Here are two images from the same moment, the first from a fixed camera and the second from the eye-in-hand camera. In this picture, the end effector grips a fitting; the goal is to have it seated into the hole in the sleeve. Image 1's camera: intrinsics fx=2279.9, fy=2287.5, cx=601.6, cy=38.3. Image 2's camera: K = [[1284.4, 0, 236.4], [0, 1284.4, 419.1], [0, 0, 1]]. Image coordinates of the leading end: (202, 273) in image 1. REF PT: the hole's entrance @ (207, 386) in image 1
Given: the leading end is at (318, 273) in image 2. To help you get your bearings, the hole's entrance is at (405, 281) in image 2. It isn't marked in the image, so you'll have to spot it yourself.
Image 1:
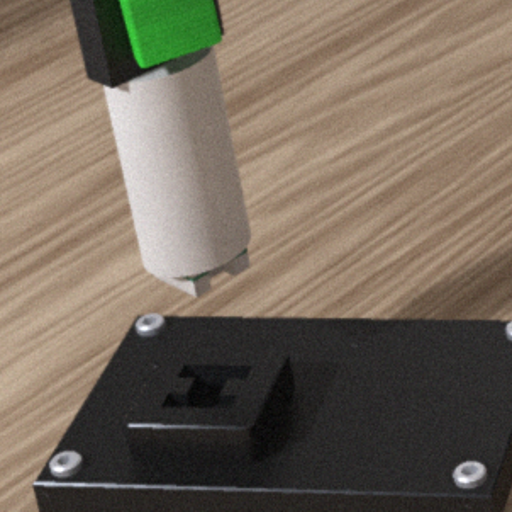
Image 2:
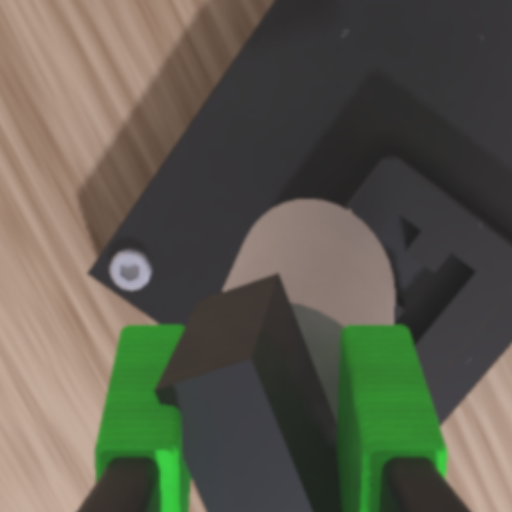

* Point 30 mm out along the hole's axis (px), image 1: (182, 264)
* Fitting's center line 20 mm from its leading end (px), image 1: (185, 190)
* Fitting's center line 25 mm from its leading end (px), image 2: (306, 331)
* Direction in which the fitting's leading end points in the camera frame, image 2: [0.12, -0.38, 0.92]
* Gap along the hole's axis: 19.0 mm
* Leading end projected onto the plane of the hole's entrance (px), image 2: (323, 239)
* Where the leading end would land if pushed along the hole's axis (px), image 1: (217, 348)

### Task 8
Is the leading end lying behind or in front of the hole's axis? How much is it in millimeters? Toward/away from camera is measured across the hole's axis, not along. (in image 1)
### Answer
Behind, 13.5 mm

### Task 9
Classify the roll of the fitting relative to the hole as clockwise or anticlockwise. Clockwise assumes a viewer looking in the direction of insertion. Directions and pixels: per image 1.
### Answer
Clockwise

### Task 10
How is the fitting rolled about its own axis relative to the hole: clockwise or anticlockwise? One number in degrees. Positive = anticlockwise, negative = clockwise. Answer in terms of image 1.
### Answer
-33.4

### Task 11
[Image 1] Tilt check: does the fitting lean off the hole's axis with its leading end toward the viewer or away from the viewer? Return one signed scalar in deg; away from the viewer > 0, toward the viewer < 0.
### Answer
-1.0

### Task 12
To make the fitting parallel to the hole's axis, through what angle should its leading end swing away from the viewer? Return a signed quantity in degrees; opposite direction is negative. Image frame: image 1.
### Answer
1.0

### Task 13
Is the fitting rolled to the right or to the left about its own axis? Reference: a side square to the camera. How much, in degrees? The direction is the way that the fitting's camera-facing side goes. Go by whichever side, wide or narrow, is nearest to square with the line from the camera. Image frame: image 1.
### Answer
Right, 32.0°

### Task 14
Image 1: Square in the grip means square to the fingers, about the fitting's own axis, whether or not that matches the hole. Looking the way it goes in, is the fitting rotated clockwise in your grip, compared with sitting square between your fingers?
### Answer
No

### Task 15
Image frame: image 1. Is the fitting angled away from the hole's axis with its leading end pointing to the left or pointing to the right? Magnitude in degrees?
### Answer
Right, 0.5°

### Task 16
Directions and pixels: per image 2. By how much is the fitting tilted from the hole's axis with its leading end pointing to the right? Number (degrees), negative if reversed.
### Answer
1.1

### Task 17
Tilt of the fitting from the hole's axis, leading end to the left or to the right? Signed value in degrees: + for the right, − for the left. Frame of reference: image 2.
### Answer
1.1

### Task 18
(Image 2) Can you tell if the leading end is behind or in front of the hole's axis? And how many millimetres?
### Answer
In front, 6.3 mm

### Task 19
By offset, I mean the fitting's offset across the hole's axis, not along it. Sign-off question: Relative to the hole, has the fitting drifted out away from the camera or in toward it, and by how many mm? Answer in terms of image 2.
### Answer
In toward the camera, 6.3 mm
